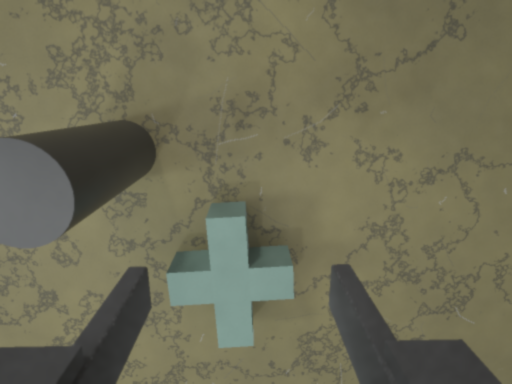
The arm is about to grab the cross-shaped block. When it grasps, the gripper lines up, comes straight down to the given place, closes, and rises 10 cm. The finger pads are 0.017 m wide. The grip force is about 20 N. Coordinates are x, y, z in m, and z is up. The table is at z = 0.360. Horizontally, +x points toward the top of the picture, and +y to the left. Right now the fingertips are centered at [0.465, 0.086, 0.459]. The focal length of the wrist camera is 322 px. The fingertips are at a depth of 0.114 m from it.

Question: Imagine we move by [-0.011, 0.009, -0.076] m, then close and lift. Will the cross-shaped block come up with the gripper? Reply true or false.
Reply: true

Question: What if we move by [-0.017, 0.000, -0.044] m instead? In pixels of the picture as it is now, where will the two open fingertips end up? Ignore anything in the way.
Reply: [179, 269] and [306, 267]
